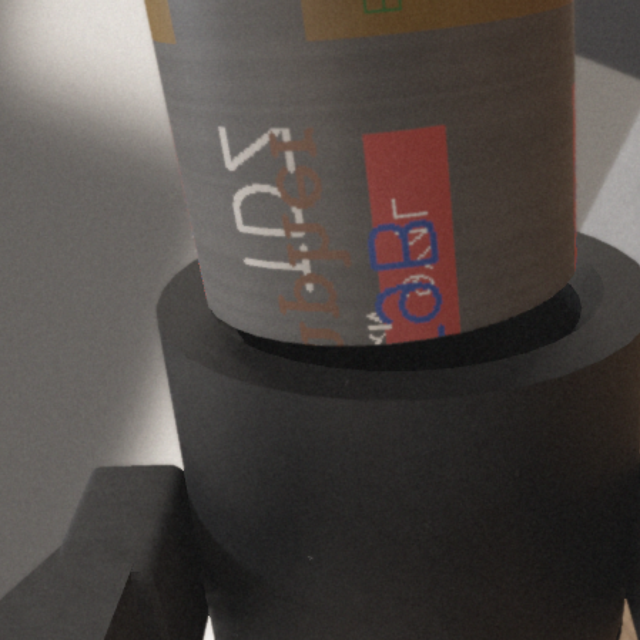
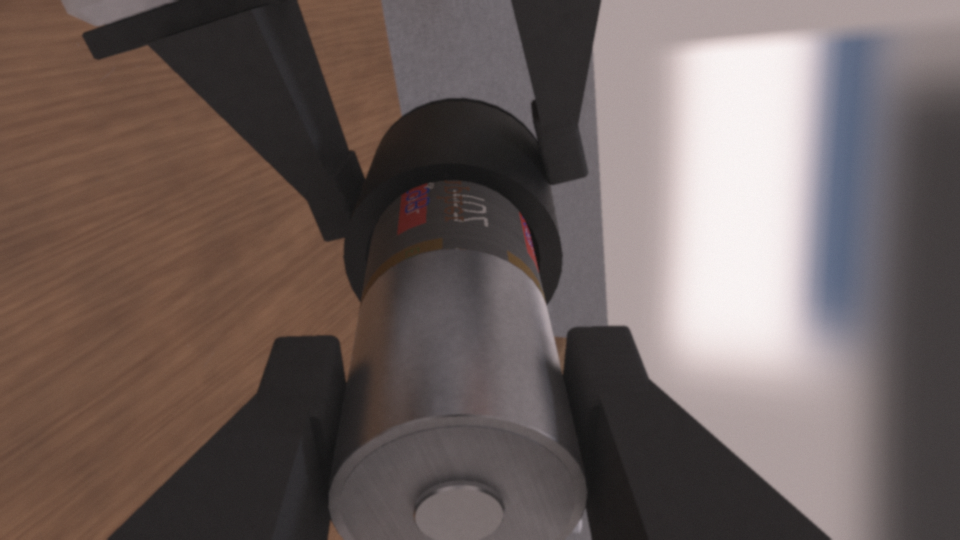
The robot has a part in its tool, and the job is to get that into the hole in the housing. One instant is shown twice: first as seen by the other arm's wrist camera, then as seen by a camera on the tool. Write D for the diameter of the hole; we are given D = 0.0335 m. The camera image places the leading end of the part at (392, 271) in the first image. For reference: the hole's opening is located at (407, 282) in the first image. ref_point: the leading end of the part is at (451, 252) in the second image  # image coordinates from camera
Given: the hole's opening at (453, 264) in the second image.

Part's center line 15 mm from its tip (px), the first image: (373, 101)
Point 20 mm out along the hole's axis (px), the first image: (400, 65)
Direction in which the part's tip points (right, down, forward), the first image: [0.08, 0.89, 0.45]
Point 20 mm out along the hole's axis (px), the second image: (447, 322)
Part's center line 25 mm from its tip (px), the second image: (453, 328)
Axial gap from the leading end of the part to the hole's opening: 3 mm
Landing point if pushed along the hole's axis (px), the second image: (452, 244)
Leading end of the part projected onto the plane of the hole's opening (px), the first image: (393, 302)

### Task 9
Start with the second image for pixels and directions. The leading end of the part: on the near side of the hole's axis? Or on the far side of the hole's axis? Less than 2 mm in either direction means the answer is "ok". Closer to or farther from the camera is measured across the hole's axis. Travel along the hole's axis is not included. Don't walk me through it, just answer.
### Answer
Near side

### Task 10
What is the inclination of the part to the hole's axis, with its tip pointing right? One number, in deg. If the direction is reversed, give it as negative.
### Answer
-4

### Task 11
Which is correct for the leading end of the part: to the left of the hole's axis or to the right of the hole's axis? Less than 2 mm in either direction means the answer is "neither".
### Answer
neither

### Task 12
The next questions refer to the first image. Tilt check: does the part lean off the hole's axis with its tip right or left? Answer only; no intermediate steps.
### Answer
Right
